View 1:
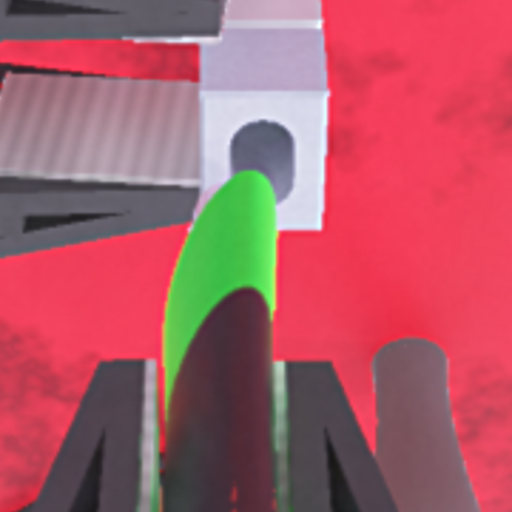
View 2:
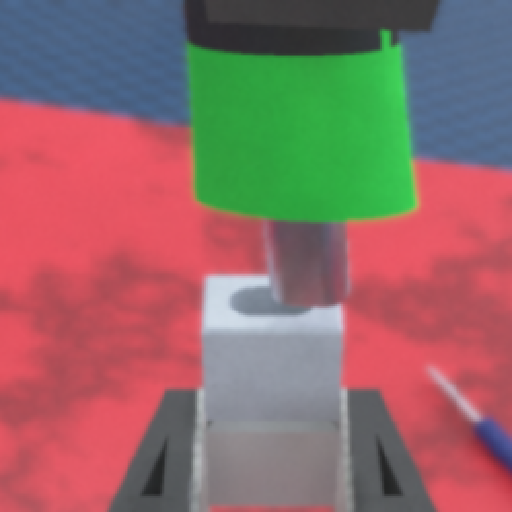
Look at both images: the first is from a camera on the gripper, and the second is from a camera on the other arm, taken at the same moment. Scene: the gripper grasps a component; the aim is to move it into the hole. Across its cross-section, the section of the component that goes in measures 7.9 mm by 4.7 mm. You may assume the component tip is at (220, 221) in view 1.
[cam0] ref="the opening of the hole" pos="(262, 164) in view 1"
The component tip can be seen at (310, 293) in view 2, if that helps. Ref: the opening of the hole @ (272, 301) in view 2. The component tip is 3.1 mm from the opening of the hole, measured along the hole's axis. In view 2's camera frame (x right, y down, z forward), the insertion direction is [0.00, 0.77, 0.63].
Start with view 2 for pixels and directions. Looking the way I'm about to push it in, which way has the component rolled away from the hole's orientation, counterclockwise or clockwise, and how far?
Clockwise, 15°.
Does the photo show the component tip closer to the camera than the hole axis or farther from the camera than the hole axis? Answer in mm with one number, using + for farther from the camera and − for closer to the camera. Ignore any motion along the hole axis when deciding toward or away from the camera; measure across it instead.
-3.5
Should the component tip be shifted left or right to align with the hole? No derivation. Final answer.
Left
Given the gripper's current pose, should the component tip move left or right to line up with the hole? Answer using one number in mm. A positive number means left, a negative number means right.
3.7
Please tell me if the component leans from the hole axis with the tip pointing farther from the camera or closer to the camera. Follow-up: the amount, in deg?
0°
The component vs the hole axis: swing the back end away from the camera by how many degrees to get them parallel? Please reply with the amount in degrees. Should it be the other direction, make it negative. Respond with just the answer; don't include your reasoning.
0
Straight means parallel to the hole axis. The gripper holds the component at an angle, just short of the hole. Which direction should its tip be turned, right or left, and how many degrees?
Left, 5 degrees
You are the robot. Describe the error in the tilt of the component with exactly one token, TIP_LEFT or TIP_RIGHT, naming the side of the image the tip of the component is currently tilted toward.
TIP_RIGHT
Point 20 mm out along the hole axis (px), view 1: (266, 307)
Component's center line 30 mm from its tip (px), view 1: (217, 429)
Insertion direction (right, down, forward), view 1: [0.02, -0.66, 0.75]
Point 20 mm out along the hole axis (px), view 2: (272, 112)
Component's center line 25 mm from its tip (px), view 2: (291, 40)
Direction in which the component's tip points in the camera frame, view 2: [0.08, 0.77, 0.64]
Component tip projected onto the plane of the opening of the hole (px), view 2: (309, 320)
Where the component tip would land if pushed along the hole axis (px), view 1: (220, 201)
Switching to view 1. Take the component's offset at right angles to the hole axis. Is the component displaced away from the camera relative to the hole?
Yes
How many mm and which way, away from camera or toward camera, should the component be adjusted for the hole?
3.6 mm toward the camera.
